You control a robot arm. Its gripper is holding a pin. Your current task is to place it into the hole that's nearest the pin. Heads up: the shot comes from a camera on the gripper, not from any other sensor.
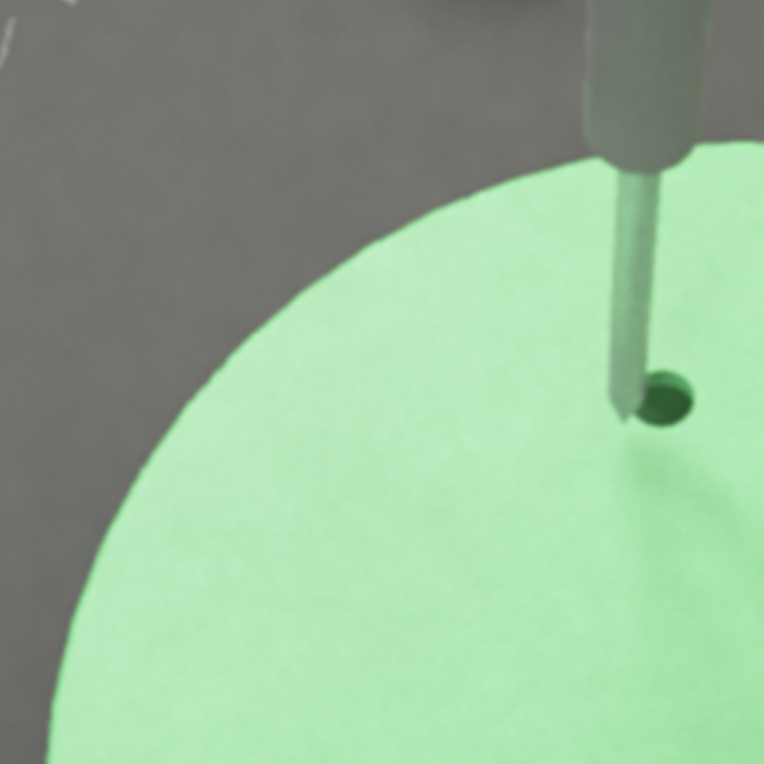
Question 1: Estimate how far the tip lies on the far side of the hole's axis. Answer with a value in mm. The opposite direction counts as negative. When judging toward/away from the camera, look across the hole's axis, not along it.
-2

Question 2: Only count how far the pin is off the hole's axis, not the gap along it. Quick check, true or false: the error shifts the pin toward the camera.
True

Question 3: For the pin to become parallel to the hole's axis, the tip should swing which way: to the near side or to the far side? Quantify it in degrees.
0°

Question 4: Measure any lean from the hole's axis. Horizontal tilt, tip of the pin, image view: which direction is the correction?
Right

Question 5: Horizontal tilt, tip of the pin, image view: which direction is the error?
Left

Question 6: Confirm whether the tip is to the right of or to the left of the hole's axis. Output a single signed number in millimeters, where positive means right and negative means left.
-3

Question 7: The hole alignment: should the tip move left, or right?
right

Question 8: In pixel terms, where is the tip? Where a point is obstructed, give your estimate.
(623, 421)

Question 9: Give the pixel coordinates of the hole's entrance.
(661, 398)

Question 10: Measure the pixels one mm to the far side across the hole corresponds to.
11.4

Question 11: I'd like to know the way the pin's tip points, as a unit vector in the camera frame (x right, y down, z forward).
[-0.06, 0.56, 0.82]

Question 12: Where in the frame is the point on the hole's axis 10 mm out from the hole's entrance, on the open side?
(657, 329)

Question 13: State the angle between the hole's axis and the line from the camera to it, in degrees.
30

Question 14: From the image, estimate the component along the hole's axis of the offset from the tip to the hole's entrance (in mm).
1

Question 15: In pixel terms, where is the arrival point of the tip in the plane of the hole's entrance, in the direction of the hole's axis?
(624, 430)

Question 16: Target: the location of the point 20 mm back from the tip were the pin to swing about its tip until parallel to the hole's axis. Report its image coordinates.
(610, 276)

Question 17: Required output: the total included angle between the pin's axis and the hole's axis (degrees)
4
